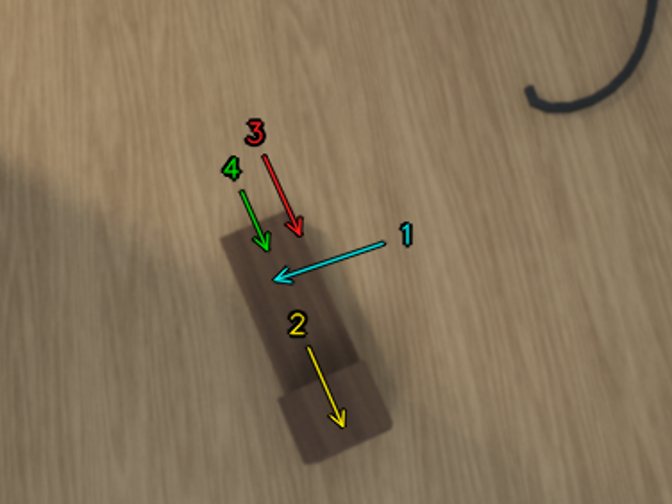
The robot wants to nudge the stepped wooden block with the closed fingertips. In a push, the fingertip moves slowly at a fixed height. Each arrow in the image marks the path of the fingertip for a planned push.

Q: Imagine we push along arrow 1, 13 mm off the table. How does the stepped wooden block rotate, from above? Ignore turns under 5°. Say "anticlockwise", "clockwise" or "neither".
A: anticlockwise
